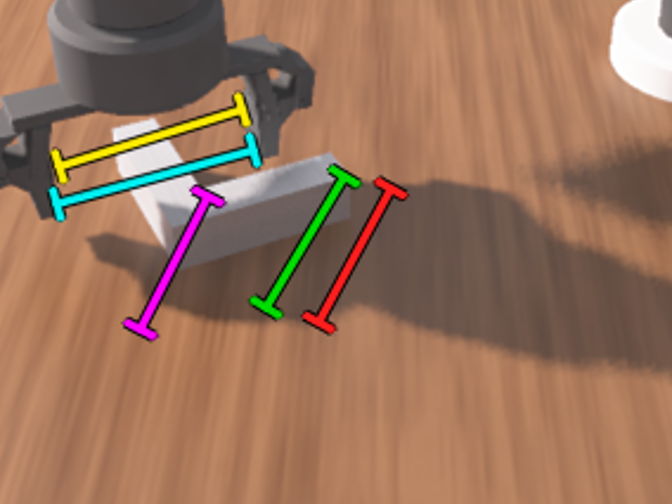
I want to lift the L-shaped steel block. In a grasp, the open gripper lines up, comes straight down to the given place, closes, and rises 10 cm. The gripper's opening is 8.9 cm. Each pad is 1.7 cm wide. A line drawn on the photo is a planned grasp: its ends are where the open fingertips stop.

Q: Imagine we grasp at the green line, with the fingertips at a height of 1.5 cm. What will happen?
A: A finger hits the L-shaped steel block on the way in.
